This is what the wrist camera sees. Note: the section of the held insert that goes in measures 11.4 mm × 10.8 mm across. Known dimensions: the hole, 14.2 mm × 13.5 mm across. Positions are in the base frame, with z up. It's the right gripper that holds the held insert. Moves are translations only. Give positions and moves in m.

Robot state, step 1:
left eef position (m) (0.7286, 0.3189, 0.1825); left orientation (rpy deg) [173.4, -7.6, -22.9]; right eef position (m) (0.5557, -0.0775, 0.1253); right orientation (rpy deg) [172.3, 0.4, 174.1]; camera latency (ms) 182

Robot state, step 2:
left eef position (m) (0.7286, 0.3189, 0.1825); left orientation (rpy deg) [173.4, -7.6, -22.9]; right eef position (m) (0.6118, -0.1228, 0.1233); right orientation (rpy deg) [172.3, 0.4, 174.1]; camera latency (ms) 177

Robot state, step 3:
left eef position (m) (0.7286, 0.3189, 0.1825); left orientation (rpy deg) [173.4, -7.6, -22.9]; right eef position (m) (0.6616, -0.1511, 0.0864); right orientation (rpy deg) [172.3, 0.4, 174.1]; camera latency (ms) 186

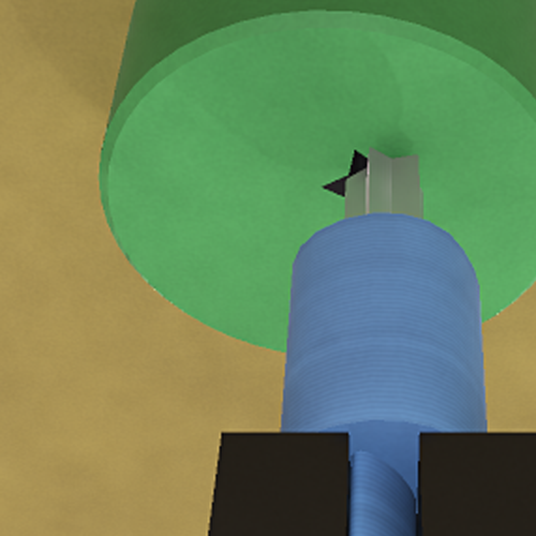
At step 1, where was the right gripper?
(0.5557, -0.0775, 0.1253)
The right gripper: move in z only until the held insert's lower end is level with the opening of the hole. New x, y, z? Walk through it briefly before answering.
Now at (0.6616, -0.1511, 0.0864)
Move by (0.0000, 0.0000, -0.0011)
x: 0.6616 + 0.0000 = 0.6616
y: -0.1511 + 0.0000 = -0.1511
z: 0.0864 - 0.0011 = 0.0853
Final answer: (0.6616, -0.1511, 0.0853)
